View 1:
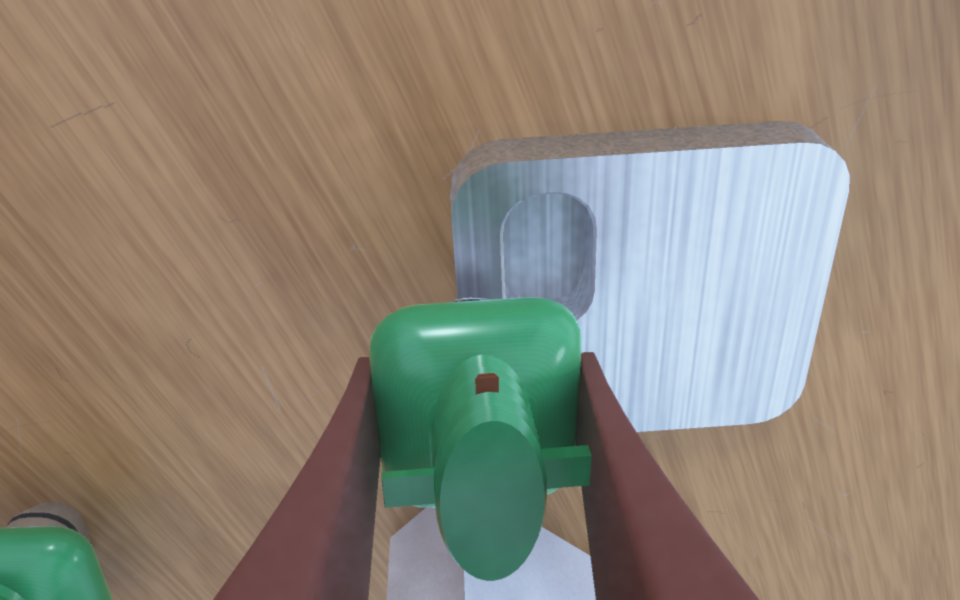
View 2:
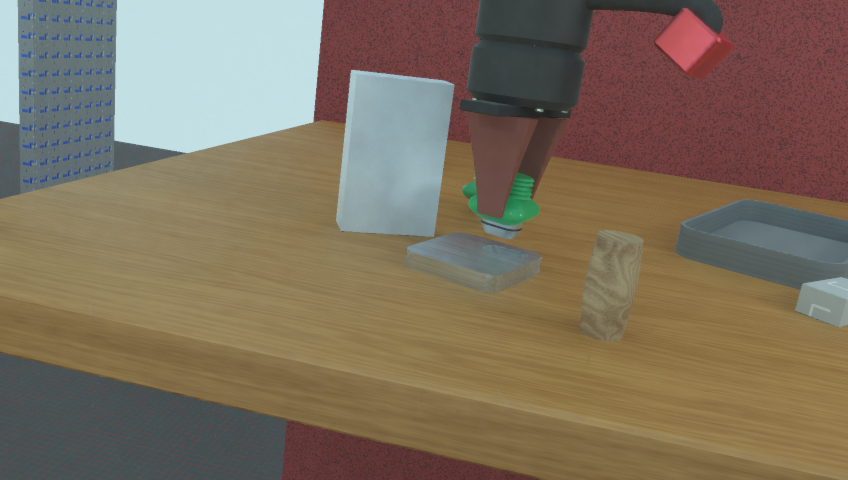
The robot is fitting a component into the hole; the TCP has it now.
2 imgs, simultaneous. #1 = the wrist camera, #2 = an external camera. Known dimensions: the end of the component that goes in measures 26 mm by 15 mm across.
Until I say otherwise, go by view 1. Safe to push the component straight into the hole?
Not yet. Tilt the component's rear end 3 deg left, pivoting on its leading end. Shift the component 1.60 cm right and 1.08 cm closer to the camera. Then guide it straight in.
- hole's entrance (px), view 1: [548, 264]
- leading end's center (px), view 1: [468, 344]
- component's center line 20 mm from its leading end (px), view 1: [479, 418]
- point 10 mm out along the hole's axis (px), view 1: [555, 295]
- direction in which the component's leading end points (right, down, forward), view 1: [-0.10, -0.52, 0.85]
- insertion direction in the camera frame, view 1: [-0.05, -0.55, 0.84]
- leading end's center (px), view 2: [499, 233]
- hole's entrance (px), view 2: [505, 251]
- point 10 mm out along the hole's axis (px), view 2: [508, 235]
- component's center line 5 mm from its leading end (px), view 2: [501, 226]
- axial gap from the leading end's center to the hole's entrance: 0.55 cm
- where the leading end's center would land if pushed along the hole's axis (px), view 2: [498, 242]
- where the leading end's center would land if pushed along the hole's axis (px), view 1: [467, 327]
